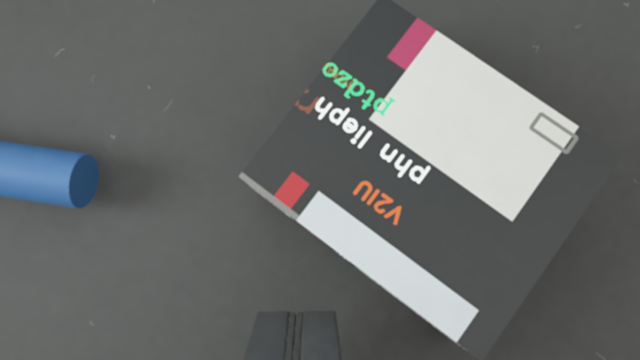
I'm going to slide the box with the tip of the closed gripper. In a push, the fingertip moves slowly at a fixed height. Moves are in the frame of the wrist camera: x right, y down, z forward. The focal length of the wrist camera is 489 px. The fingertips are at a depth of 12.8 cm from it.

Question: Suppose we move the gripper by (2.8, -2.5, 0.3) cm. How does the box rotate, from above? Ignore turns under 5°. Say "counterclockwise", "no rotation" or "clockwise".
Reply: counterclockwise

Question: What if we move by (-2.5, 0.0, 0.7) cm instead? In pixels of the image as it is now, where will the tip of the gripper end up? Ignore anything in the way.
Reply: (207, 332)
